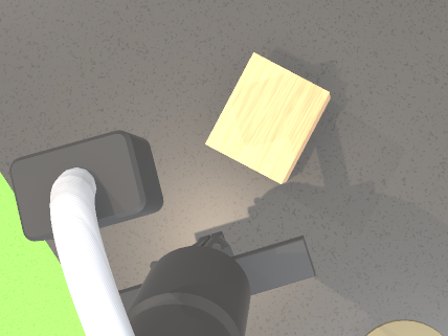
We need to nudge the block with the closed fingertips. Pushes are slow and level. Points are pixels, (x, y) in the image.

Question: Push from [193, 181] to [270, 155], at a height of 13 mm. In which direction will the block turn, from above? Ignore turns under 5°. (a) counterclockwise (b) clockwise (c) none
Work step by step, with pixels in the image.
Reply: In the image, it goes mostly right.
The center of mass is at [271, 120].
The push's line passes below the center of mass.
Pushing right, below the center of mass, turns it counterclockwise.
Answer: a
